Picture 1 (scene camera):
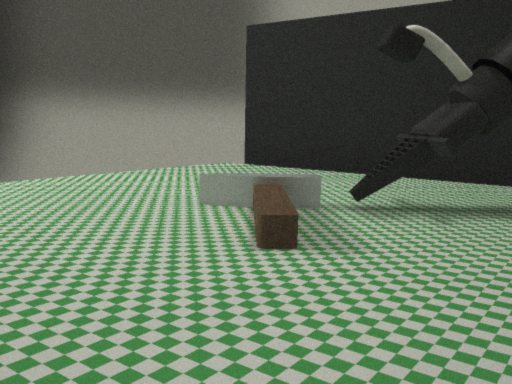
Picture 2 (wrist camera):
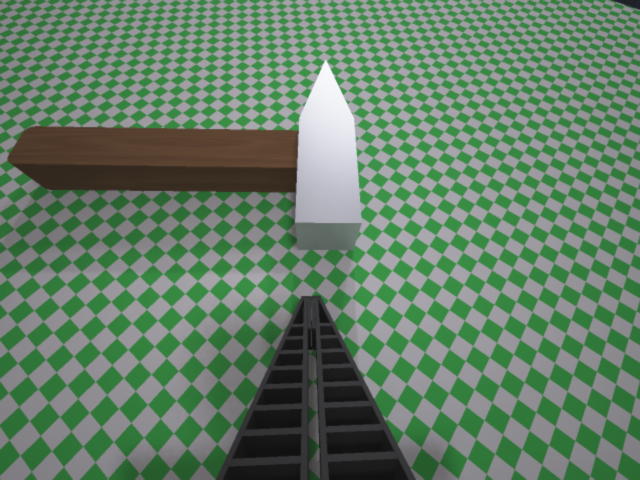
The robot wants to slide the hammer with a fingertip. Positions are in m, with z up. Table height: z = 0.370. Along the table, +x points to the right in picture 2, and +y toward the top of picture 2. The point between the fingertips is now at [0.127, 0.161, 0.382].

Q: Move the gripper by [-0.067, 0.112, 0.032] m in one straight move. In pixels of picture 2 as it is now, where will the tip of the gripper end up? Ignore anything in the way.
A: [192, 88]

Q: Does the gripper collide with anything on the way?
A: No

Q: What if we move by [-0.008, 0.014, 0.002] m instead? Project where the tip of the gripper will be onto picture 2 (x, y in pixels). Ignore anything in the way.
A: [296, 276]

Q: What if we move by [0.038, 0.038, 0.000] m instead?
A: [381, 237]
